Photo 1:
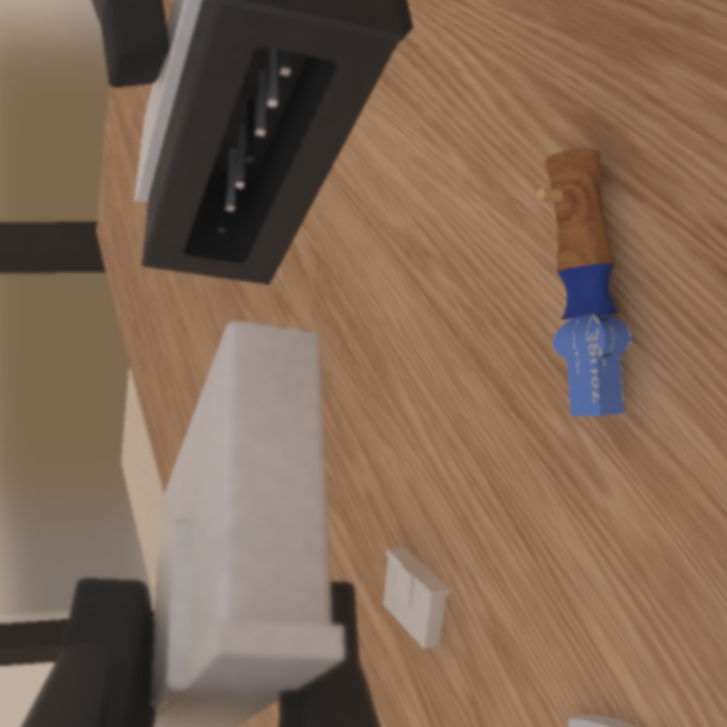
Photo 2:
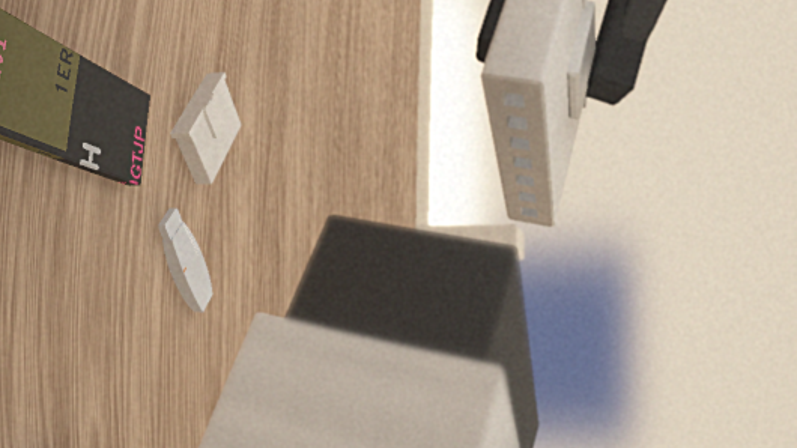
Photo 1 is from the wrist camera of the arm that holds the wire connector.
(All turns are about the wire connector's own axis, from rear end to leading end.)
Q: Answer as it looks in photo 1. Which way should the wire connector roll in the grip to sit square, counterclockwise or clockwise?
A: counterclockwise

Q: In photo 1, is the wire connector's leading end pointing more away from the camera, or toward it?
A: away

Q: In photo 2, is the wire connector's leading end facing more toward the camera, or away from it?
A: toward

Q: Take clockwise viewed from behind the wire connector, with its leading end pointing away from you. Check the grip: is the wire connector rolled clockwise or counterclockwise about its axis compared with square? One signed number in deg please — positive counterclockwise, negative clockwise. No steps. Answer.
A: -15.8

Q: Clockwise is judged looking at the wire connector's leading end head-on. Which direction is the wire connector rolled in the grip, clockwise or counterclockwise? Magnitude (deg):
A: counterclockwise, 15.8°
